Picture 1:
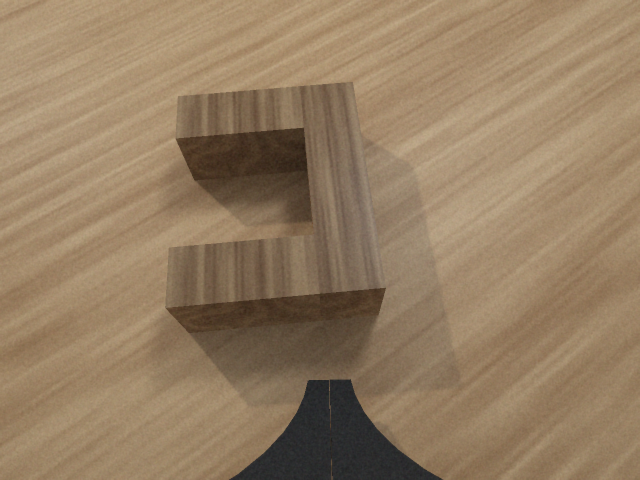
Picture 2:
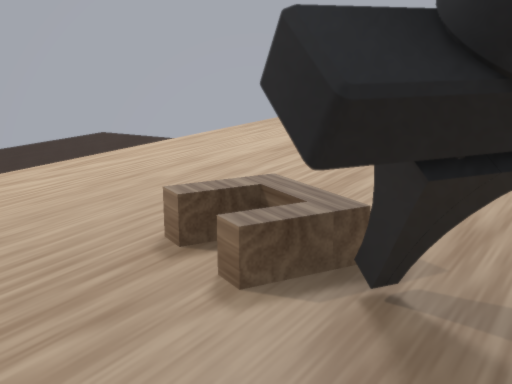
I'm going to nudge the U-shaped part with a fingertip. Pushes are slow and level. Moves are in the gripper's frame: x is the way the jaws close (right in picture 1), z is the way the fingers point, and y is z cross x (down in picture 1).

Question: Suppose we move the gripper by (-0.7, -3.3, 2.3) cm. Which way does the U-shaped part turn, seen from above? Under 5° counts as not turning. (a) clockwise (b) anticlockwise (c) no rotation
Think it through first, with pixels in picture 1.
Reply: The push goes from (329, 400) to (307, 286).
In picture 1, it goes mostly up.
The center of mass is at (290, 200). Projected to the push's height, it's at (291, 208).
The push's line passes through the center of mass.
Pushing up, through the center of mass, slides it with almost no turn.
Answer: c

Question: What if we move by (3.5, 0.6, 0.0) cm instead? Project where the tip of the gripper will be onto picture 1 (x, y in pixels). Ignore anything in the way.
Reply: (436, 415)
